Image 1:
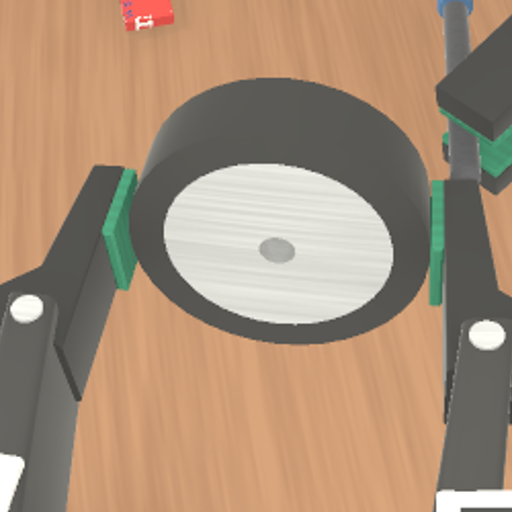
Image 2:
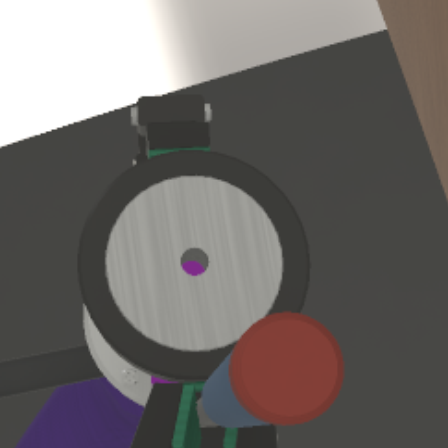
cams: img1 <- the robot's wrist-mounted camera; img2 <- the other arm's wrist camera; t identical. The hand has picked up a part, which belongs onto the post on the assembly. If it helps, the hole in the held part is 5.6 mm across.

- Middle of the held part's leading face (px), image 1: (287, 190)
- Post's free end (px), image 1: (465, 182)
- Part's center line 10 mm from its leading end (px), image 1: (280, 232)
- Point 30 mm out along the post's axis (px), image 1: (474, 321)
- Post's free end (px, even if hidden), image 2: (207, 410)
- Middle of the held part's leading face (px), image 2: (194, 261)
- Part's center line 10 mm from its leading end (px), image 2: (192, 270)
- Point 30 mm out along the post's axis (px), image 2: (200, 414)
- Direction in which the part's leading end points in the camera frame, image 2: [0.20, -0.25, -0.95]
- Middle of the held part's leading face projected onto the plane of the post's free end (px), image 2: (195, 258)
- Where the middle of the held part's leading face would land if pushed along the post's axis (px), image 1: (289, 179)

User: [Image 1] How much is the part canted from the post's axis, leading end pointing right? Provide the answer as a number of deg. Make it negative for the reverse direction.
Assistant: 0.7
